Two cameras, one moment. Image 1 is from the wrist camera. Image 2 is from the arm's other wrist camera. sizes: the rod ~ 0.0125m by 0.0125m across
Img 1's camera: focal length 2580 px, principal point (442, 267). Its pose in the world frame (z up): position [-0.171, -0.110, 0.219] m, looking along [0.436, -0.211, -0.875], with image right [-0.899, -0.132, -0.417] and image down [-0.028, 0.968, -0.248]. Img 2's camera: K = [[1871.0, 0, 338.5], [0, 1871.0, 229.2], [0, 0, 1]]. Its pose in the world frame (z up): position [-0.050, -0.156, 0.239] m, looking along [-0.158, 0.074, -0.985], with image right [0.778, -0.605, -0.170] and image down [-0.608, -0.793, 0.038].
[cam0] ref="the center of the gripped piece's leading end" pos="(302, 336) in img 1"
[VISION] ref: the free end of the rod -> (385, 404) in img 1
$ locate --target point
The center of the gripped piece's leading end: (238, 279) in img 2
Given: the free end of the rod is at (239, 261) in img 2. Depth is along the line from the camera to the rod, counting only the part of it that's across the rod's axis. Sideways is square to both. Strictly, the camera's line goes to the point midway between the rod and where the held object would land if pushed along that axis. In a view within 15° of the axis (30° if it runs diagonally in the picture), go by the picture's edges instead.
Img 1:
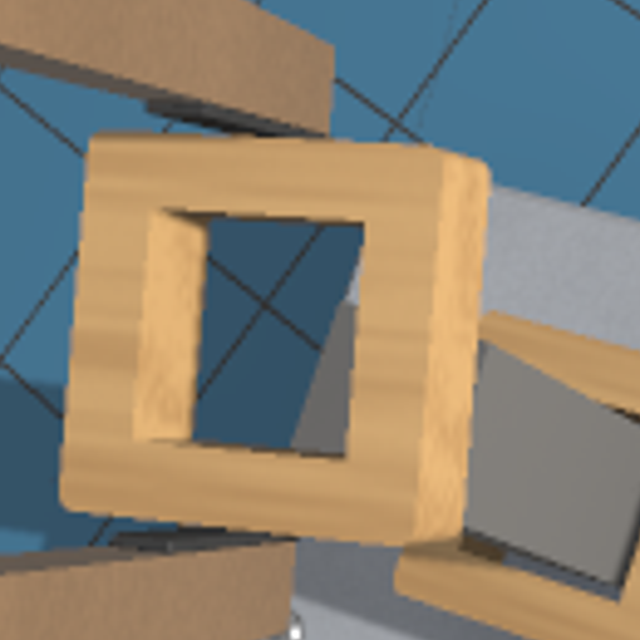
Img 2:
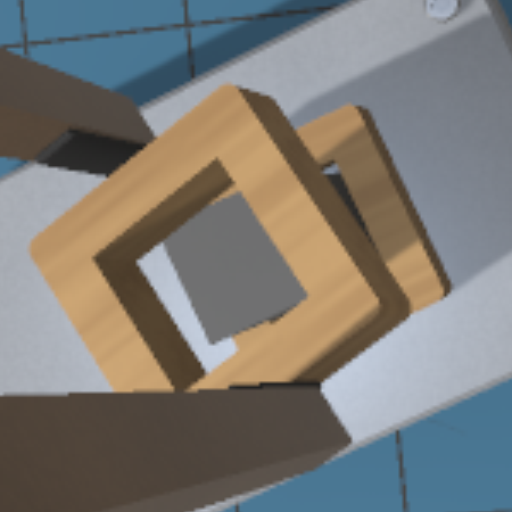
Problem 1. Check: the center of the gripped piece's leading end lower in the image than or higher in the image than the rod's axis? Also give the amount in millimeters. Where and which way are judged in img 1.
1.8 mm higher

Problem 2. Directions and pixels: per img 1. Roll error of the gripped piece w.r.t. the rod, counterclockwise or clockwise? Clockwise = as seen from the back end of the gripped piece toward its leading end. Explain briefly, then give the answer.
Across its leading end, its midline runs from (287, 523) to (317, 150)
Matched to the rod, that would run from (255, 516) to (349, 155)
So it's rolled about 11° counterclockwise
=> counterclockwise

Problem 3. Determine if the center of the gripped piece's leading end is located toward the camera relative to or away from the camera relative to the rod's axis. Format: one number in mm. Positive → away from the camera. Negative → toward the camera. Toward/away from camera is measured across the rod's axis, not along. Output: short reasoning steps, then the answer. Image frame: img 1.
Img 1: leading end at (302, 336), rod at (385, 404)
Img 2: leading end at (238, 279), rod at (239, 261)
Let g be the gap along the axis, d the offset away from img 1's camera, and s the offset downward in img 1
s ≈ -1.8 mm
In img 1 it looks 6.9 mm out along the axis: 0.48 g + 0.88 d + 0.01 s = 6.9
In img 2 it looks 0.4 mm out along the axis: 0.23 g - 0.97 d + 0.07 s = 0.4
Solving: g = 10.7 mm, d = 2.0 mm
=> 2.0

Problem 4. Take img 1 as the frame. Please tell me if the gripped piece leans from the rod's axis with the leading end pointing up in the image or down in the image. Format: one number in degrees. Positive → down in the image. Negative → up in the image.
-8

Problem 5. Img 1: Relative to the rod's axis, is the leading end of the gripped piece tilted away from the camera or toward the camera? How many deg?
9° away
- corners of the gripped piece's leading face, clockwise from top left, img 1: (151, 142), (493, 159), (462, 542), (121, 505)
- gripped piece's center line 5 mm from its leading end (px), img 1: (272, 334)
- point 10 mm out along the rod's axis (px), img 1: (320, 374)
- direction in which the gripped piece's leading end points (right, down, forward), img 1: [0.35, 0.06, 0.93]
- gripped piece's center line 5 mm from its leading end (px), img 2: (216, 278)
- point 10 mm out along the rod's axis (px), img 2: (215, 267)
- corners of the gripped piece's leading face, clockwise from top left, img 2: (71, 250), (269, 90), (418, 311), (207, 469)
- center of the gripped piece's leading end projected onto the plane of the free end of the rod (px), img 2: (263, 272)
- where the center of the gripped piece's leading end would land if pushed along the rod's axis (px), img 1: (374, 371)

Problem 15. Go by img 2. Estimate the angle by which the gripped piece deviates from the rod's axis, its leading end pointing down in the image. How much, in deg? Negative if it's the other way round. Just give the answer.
5

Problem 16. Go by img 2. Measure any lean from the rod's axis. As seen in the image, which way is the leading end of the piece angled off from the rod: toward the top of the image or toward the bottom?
bottom

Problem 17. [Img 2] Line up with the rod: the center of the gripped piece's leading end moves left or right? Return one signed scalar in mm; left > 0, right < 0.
2.5

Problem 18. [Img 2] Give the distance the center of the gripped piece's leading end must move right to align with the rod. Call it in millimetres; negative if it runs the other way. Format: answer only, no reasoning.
-2.5
